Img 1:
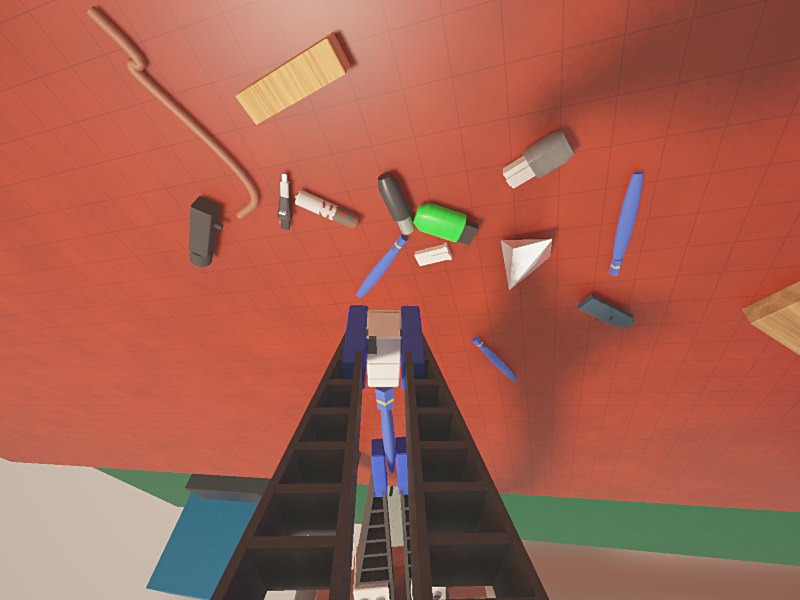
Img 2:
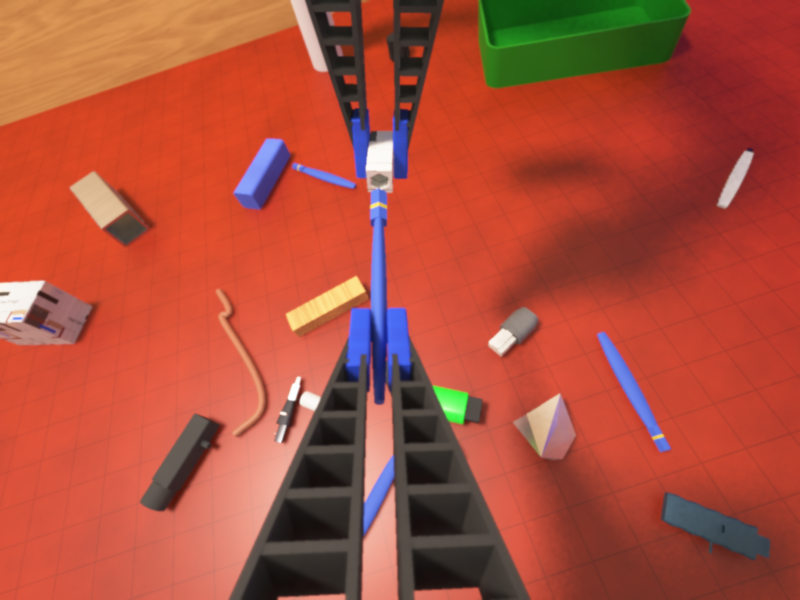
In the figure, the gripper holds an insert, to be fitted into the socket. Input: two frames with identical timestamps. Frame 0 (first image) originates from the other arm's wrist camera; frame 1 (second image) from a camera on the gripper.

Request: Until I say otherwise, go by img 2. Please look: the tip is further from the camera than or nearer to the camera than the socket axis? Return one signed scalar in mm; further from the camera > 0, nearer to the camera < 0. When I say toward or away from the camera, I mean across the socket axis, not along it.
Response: 0
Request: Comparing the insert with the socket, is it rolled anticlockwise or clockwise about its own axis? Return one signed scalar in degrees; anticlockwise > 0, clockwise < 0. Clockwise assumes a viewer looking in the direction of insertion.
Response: -3
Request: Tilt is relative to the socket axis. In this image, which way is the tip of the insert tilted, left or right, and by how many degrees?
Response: Left, 3 degrees
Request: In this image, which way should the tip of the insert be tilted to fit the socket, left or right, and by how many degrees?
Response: Right, 3 degrees
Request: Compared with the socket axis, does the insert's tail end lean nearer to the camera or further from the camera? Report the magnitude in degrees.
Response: 2° further
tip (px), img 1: (383, 384)
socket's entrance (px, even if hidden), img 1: (383, 372)
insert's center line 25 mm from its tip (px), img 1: (387, 417)
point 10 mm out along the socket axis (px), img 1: (383, 388)
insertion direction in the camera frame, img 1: [0.04, -0.70, -0.71]
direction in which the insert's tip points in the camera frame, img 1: [-0.01, -0.67, -0.74]
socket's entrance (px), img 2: (379, 181)
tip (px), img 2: (378, 194)
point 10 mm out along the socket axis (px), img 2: (378, 200)
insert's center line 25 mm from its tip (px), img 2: (378, 248)
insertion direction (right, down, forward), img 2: [0.02, -0.86, 0.52]
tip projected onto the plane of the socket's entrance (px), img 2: (379, 181)
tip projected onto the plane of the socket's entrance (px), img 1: (383, 372)
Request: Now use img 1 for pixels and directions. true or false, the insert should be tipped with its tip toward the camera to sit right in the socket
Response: false
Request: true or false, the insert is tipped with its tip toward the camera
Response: true
